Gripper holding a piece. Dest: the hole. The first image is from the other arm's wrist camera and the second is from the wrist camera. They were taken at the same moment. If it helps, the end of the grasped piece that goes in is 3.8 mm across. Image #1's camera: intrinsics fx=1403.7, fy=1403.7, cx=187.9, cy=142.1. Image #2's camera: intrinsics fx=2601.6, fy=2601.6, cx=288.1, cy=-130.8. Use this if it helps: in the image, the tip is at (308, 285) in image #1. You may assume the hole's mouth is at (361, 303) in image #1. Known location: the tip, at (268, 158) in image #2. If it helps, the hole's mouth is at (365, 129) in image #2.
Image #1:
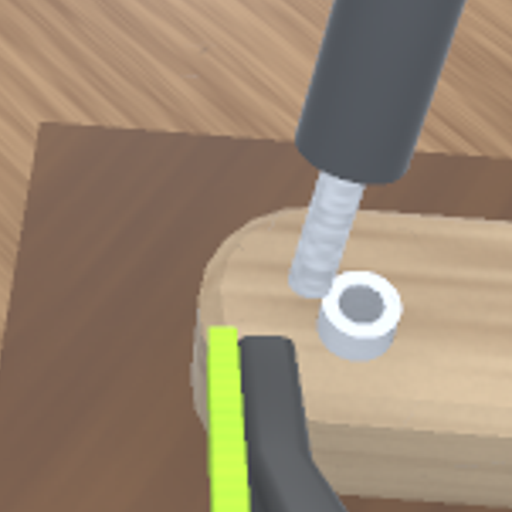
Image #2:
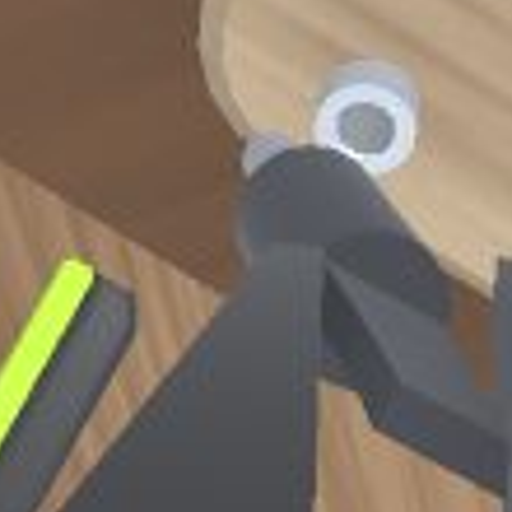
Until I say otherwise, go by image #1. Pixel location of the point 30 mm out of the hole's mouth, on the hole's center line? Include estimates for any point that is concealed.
(419, 85)

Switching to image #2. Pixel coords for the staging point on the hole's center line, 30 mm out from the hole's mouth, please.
(325, 352)

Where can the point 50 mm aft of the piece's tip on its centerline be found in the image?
(444, 423)

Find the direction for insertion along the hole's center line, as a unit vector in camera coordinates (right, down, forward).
[0.11, -0.35, 0.93]

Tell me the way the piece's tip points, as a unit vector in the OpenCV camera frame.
[-0.18, -0.16, 0.97]

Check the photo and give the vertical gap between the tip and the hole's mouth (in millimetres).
6.4 mm

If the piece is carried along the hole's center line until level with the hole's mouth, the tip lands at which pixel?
(279, 117)

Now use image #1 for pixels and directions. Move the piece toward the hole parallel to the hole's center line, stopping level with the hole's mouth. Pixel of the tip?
(300, 324)

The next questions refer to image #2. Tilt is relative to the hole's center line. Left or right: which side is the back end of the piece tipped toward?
Right

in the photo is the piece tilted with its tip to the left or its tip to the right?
left

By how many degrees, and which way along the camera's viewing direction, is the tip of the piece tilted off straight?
15° away from the camera

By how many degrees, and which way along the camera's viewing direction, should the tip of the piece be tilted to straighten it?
15° toward the camera

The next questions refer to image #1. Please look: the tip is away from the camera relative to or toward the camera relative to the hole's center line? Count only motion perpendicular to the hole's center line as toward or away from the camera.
toward

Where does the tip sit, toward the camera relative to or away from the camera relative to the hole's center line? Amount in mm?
toward, 3.7 mm
